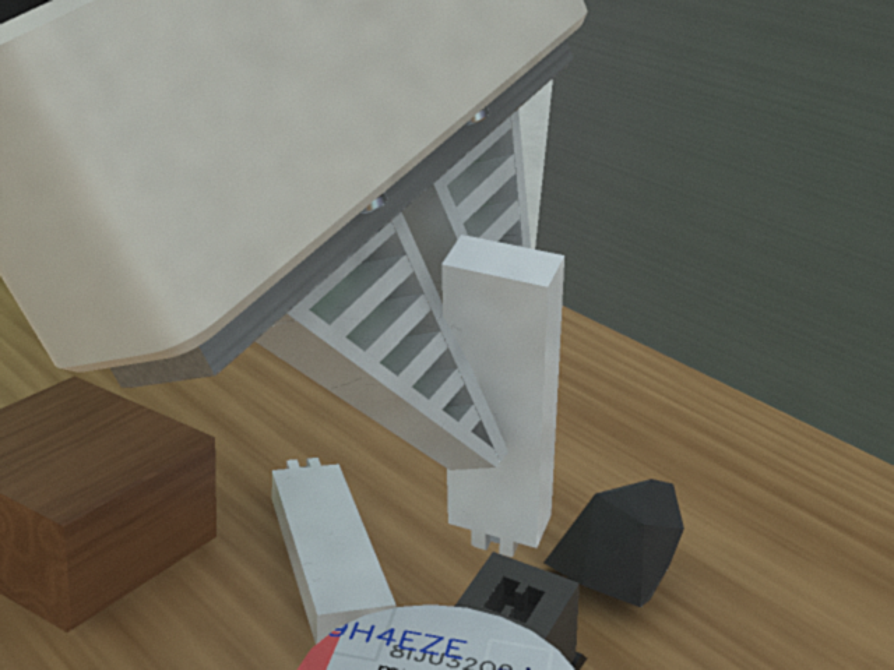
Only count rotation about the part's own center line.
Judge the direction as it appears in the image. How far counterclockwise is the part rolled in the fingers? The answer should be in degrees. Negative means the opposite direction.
8
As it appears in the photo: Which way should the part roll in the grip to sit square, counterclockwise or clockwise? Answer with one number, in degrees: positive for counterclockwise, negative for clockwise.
-8
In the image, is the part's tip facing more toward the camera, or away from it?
Away
